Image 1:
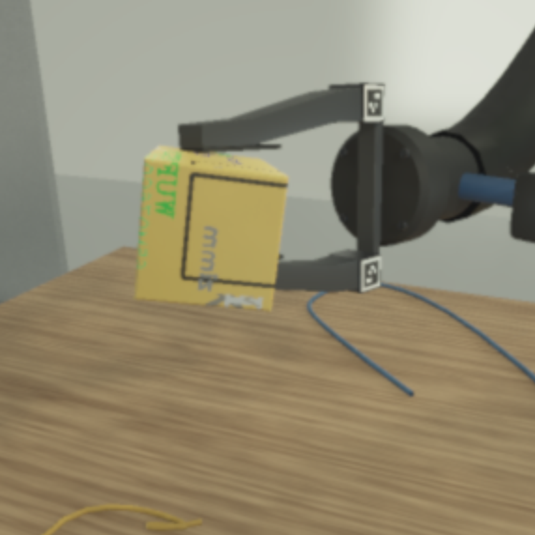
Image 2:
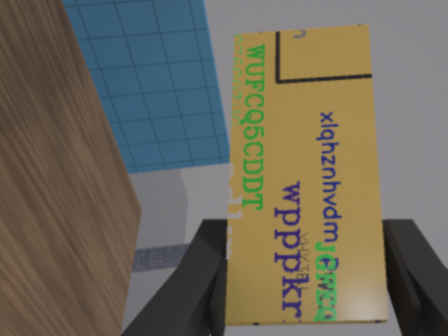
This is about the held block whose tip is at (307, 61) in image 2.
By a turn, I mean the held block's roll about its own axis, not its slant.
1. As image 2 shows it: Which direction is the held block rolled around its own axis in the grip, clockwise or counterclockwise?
counterclockwise
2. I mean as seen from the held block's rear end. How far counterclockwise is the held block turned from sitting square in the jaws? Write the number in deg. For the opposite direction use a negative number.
8.5
